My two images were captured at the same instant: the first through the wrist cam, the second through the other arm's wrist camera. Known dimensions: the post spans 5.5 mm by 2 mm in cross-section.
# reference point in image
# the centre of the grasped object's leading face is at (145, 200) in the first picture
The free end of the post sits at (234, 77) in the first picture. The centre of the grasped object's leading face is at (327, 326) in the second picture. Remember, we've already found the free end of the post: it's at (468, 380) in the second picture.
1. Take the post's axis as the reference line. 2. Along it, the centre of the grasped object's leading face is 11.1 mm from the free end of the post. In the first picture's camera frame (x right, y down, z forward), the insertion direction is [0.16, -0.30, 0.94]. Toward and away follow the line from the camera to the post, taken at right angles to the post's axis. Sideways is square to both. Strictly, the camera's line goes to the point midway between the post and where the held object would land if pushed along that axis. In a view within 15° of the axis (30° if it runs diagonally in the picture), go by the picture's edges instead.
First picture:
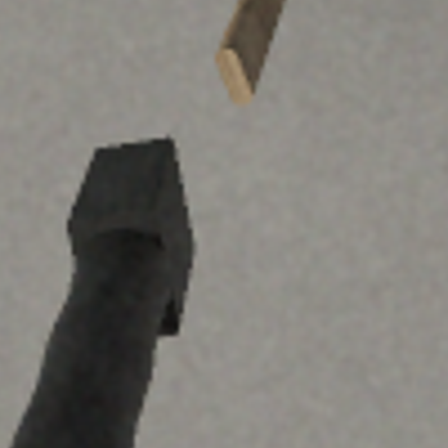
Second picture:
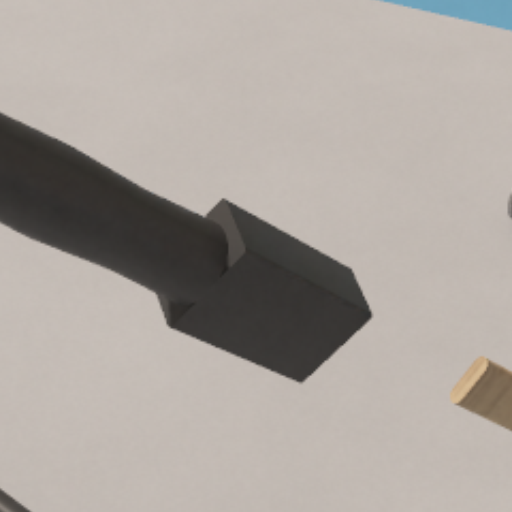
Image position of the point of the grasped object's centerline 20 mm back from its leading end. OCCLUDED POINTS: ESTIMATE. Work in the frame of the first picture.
(117, 297)
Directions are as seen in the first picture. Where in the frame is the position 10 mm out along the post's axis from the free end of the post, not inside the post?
(218, 119)
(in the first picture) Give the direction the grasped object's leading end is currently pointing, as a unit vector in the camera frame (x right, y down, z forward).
[0.09, -0.25, 0.96]
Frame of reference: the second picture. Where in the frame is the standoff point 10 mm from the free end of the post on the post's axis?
(396, 343)
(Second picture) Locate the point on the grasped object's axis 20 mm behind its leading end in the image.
(162, 246)
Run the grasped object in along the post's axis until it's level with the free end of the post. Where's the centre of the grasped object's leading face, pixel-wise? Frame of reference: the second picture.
(407, 366)
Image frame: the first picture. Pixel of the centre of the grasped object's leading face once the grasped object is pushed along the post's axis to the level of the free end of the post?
(166, 148)
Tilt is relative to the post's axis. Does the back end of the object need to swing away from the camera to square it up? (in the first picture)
Yes
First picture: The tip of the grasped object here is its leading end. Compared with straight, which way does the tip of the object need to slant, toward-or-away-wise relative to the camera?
Toward the camera
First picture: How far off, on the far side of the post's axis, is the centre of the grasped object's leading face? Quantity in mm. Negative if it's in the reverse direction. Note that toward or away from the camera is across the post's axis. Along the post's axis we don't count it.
8.6
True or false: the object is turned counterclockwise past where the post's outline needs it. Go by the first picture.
False
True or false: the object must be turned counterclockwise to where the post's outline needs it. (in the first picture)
True
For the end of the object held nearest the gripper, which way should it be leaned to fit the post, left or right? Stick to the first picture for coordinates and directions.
left
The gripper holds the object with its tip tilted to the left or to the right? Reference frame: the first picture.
The tip is tilted to the left.
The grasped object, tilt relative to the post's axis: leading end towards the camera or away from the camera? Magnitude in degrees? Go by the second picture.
5.3° away
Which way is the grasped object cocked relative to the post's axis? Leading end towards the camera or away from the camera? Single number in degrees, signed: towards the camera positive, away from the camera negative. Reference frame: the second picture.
-5.3
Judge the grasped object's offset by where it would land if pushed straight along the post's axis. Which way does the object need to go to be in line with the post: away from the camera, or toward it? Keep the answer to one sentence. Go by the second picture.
It needs to go toward the camera.
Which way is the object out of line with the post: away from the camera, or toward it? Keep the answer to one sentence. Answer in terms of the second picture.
It is out of line away from the camera.
